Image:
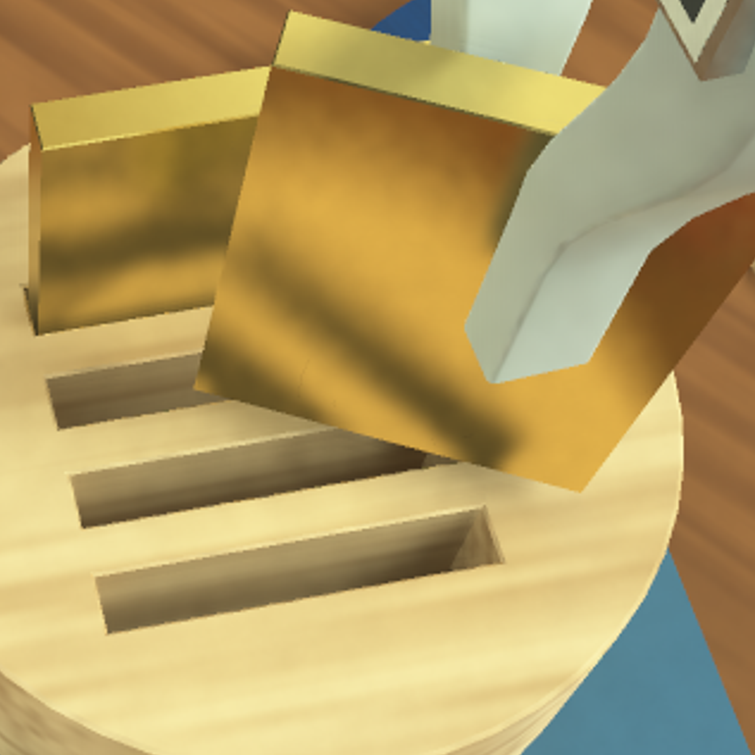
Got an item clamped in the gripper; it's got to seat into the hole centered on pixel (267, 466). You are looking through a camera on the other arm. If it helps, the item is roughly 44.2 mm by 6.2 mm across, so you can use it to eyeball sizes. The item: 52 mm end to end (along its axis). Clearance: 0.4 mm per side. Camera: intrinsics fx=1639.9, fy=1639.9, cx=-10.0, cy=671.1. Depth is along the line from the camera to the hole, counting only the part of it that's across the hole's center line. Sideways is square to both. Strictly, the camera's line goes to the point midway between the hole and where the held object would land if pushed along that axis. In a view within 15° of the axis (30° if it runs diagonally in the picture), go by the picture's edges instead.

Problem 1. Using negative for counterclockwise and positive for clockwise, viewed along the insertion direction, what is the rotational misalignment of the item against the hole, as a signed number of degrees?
+27.9°
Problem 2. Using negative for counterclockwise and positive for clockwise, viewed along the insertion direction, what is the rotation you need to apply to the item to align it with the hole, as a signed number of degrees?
-27.9°
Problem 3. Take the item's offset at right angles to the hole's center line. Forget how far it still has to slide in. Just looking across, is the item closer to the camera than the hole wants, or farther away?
farther away
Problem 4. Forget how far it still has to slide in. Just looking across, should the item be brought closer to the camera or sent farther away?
closer
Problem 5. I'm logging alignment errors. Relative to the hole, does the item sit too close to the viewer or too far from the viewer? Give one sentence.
It sits too far from the viewer.
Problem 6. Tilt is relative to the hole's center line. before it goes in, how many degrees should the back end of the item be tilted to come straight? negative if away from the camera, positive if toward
-1.7°
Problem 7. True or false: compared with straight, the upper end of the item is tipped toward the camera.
True
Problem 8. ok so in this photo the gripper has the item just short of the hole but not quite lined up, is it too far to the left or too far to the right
too far to the right
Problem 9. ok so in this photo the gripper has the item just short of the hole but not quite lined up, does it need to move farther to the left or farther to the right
farther to the left
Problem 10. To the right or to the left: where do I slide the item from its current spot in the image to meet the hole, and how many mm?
To the left, 11.4 mm
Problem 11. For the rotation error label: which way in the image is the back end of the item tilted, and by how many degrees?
Right, 2.1°
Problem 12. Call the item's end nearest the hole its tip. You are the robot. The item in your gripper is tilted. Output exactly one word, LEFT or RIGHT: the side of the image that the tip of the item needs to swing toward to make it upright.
RIGHT
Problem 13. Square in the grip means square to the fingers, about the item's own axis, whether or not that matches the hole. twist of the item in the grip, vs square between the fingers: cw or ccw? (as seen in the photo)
cw
